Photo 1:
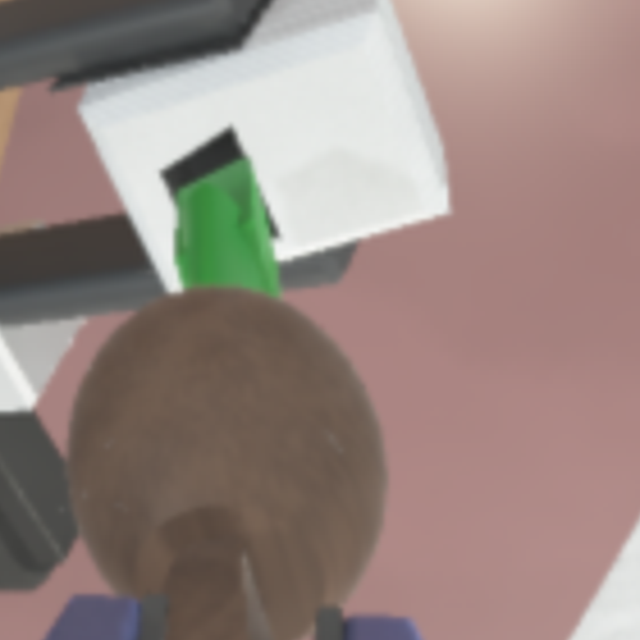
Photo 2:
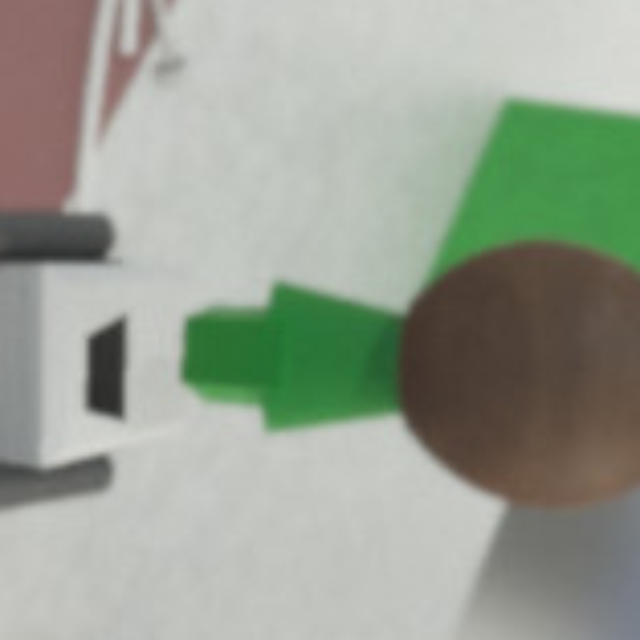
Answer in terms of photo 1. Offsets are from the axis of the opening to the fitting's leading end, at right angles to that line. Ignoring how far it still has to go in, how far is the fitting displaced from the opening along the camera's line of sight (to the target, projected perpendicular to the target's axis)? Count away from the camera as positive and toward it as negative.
-4.4 mm
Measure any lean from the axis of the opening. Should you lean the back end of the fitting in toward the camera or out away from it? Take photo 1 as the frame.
away
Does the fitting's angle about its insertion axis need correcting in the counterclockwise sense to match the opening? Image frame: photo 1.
Yes.
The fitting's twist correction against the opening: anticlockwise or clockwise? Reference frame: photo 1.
The twist correction is anticlockwise.
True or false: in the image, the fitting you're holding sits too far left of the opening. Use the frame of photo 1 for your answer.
False
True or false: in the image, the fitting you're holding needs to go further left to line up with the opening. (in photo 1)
True
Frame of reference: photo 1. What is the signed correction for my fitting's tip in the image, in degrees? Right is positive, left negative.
5°
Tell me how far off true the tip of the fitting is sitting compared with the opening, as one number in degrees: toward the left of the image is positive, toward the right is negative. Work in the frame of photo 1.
5°
